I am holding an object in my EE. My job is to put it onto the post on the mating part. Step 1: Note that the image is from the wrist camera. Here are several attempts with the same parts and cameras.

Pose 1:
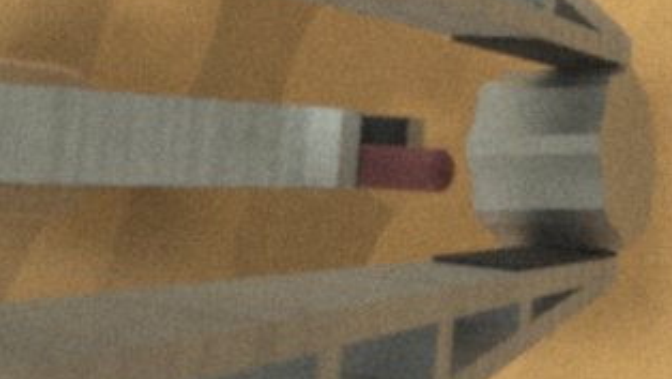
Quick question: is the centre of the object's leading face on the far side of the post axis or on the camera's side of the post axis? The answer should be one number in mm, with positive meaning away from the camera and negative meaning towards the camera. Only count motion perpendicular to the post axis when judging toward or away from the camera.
-1.2

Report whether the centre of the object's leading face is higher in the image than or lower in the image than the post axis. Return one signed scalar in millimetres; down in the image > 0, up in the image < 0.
-1.9

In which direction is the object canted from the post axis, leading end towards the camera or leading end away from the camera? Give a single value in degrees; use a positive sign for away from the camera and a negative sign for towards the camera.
-1

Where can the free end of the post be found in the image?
(447, 171)

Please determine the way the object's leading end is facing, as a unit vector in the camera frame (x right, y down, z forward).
[-0.94, 0.06, 0.35]

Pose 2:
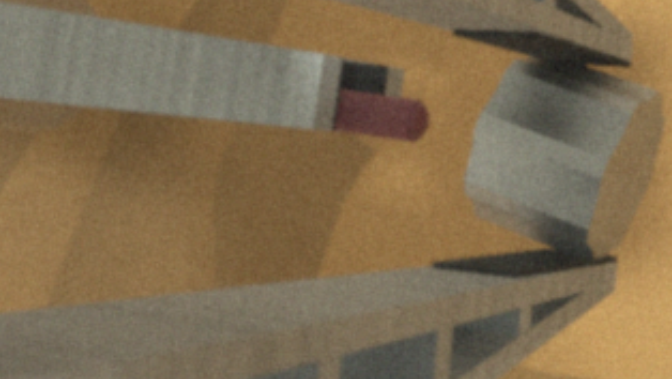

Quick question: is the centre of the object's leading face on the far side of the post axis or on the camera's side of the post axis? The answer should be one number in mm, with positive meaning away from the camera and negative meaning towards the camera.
-4.1

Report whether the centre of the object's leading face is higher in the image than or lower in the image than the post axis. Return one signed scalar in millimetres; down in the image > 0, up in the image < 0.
-0.1

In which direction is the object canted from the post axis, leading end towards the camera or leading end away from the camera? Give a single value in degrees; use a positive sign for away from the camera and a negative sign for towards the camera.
-3

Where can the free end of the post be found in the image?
(421, 121)

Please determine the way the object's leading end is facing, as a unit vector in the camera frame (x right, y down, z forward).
[-0.89, -0.31, 0.33]

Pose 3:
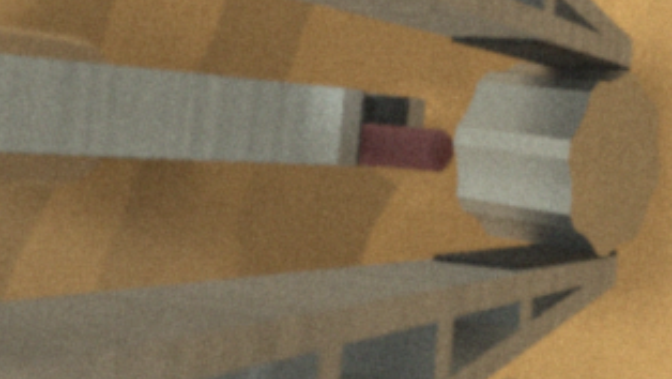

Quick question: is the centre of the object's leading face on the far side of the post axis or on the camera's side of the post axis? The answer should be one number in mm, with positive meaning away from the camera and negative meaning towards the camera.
-1.2

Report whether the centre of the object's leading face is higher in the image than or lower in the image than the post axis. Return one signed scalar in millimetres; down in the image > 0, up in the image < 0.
-0.9

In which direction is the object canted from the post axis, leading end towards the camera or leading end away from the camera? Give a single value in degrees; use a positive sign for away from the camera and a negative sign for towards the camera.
10

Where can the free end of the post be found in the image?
(446, 151)

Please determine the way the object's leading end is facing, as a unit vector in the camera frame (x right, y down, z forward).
[-0.84, -0.06, 0.54]

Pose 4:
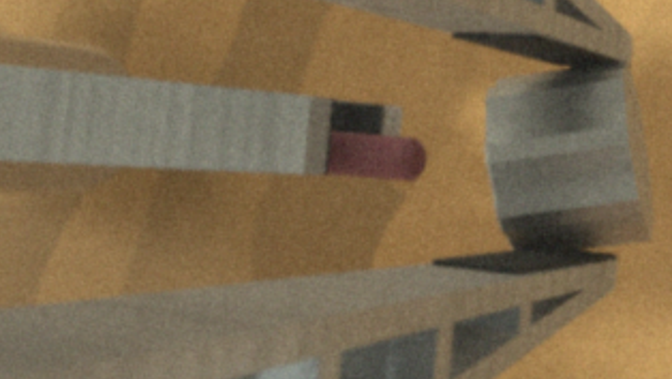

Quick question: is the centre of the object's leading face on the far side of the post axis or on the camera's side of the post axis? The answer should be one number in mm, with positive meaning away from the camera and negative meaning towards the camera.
-0.1

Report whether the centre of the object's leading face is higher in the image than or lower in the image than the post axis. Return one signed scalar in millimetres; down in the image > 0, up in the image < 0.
0.0

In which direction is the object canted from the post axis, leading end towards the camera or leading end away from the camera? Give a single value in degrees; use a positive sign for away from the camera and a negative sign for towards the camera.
-16

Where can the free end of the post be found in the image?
(418, 160)

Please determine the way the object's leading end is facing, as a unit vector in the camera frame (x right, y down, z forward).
[-0.98, 0.15, 0.13]

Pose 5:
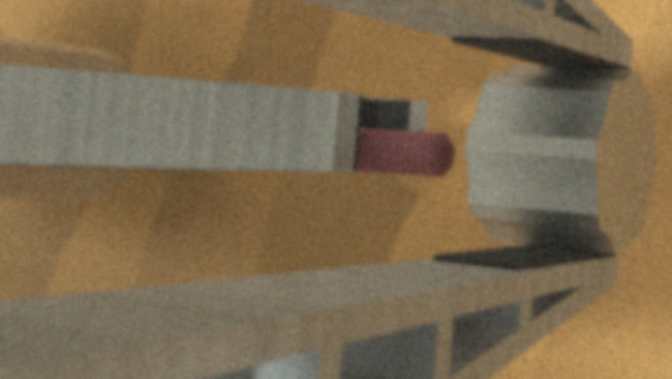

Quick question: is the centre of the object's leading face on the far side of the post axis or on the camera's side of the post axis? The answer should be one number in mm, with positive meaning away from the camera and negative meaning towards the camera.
1.4

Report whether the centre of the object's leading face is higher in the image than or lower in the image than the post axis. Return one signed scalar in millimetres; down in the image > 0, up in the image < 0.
-0.8

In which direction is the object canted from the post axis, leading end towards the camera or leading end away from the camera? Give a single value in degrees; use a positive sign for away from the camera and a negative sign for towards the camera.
-3

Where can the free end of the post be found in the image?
(447, 155)

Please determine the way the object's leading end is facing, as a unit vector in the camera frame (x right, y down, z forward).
[-0.93, -0.03, 0.38]

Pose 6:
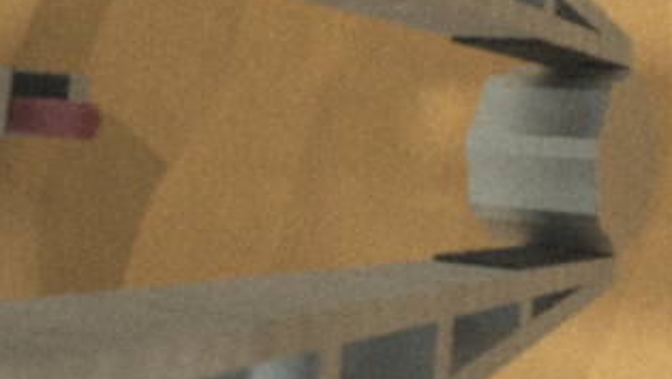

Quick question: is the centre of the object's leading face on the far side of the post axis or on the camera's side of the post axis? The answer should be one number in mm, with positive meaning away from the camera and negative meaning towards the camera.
0.0

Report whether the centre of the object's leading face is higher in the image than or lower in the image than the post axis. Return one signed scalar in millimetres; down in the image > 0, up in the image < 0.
0.0

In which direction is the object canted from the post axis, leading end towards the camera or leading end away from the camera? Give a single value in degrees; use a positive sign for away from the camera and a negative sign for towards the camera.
0

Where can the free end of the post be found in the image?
(90, 121)

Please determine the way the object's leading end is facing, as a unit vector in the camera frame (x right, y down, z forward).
[-0.93, -0.03, 0.38]

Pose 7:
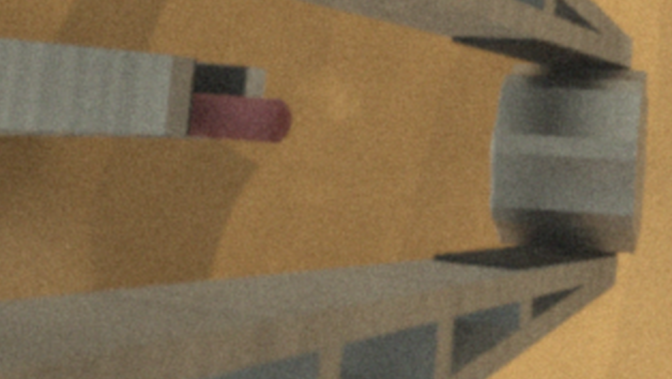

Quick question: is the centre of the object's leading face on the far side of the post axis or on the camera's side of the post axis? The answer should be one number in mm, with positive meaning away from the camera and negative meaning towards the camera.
4.0

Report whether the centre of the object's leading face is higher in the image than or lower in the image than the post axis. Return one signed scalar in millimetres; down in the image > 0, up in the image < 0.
1.9

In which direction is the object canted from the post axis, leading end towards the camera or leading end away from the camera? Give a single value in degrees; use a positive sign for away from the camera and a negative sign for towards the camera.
-11

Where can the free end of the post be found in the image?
(283, 121)

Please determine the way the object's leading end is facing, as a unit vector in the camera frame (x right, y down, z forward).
[-0.99, -0.05, 0.12]

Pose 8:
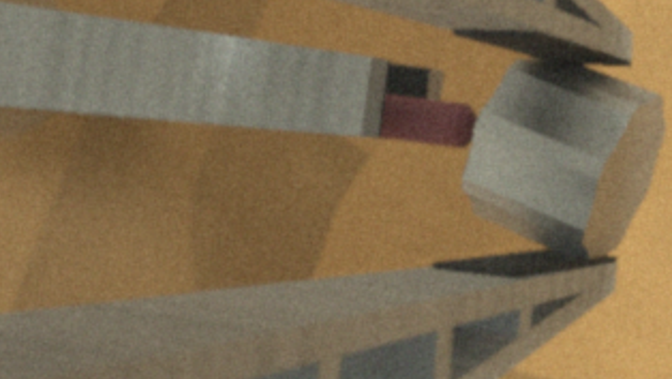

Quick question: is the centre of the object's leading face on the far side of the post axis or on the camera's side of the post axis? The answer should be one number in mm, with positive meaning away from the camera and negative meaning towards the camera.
0.0

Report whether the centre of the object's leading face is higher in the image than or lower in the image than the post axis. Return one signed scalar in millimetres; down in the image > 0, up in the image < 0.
0.1

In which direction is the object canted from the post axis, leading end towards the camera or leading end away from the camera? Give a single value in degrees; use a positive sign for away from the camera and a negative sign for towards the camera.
3

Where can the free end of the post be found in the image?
(471, 126)

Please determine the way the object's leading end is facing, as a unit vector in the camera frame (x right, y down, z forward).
[-0.88, -0.33, 0.35]
